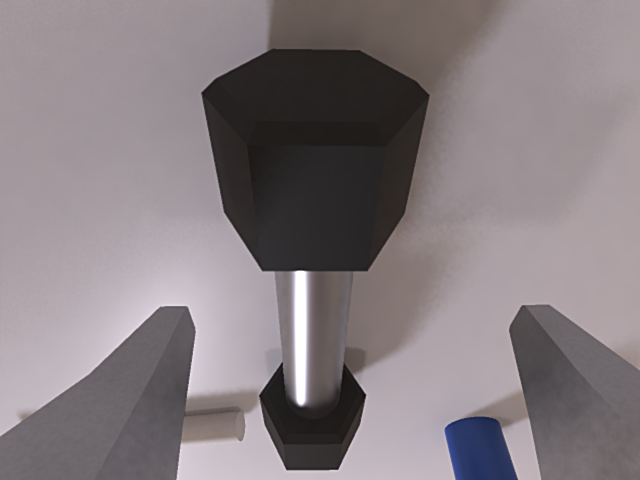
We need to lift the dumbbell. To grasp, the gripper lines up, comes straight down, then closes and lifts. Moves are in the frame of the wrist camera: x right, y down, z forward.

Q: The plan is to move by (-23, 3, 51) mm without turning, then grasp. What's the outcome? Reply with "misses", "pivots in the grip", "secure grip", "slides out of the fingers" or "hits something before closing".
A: secure grip

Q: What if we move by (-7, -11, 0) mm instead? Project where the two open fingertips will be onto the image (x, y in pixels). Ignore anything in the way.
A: (163, 274) and (487, 273)

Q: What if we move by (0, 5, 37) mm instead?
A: (225, 312) and (461, 311)
